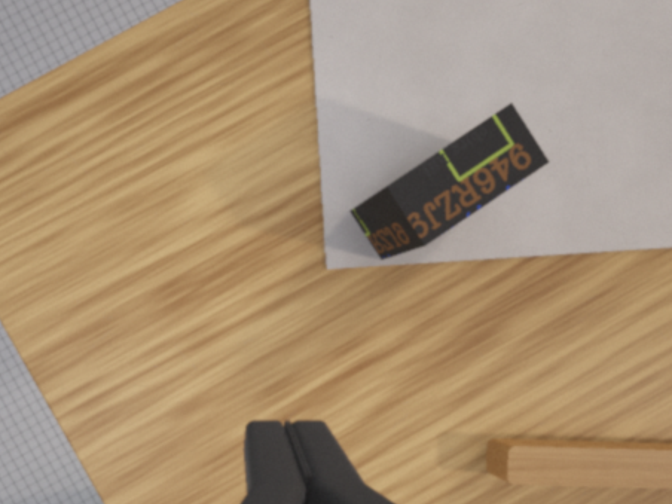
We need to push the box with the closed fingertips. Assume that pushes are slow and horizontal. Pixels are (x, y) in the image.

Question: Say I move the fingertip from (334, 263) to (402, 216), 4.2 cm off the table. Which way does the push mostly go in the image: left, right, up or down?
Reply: right

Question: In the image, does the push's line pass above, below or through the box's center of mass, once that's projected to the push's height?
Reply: Through it

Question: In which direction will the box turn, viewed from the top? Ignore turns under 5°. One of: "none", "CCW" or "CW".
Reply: none
